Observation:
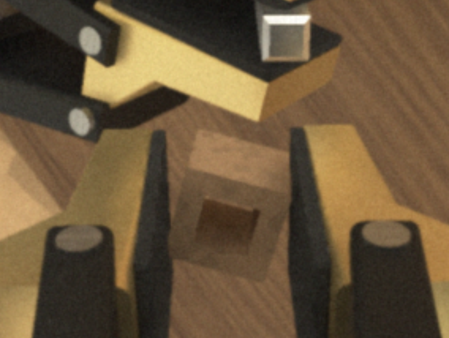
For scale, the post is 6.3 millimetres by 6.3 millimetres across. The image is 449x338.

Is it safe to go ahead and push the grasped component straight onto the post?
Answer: Not yet. Tilt the grasped component's tail end 6° right, pivoting on its leading end. Twist it 14° counterclockwise, as seen from its tail end. Shift the grasped component 9.0 mm right and 19.6 mm towards the camera. Then guide it straight on.
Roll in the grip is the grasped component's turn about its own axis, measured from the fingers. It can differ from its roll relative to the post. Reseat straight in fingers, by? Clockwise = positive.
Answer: -15°
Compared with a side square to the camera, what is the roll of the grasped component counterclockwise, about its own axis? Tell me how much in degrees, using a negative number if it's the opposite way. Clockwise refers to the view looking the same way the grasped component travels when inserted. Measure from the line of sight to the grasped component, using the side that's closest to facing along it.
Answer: -5
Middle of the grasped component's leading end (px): (234, 182)
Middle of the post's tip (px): (286, 40)
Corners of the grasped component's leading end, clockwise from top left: (198, 127), (294, 153), (268, 235), (176, 210)
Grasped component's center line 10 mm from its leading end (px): (227, 218)
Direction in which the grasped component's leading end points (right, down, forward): [0.14, -0.39, 0.91]
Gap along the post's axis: 1.1 mm
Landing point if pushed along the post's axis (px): (234, 179)
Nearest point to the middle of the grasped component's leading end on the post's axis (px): (286, 42)
